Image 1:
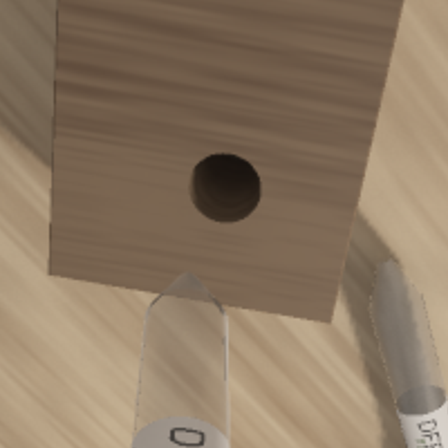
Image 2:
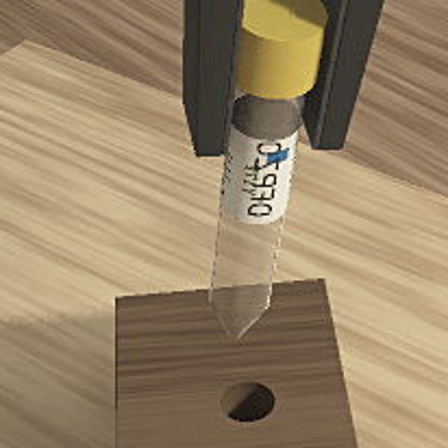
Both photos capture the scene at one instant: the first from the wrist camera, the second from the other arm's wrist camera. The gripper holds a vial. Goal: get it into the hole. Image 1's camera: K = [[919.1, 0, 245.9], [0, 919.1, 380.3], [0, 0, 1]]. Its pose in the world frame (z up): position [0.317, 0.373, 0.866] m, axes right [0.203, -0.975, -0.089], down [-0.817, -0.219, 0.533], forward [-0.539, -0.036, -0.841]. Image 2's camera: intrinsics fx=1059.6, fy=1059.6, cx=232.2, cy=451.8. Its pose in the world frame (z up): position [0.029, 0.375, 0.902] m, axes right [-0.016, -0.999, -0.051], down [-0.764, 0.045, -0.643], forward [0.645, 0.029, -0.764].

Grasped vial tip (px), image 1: x=187, y=280
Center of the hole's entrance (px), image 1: x=224, y=188
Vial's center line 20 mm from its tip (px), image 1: x=185, y=344
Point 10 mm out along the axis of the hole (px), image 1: x=219, y=205
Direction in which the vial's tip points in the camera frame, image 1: [-0.02, -0.65, 0.76]
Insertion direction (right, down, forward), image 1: [0.09, -0.53, 0.84]
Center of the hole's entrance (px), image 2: x=247, y=401
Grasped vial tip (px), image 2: x=234, y=333
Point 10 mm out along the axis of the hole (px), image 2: x=246, y=377
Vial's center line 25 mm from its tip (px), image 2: x=243, y=267
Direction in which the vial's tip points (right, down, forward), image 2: [-0.09, 0.55, 0.83]
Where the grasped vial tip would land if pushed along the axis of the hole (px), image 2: x=240, y=418
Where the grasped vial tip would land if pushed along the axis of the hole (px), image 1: x=209, y=213
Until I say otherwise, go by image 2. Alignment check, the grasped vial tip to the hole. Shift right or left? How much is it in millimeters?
2 mm right
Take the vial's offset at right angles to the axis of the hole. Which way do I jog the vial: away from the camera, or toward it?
away
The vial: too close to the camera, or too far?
Too close
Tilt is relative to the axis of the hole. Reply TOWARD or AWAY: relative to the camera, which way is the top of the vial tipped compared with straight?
TOWARD
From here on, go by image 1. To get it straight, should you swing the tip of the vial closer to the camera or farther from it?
farther
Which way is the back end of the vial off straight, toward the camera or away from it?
Away from the camera, by 6°.
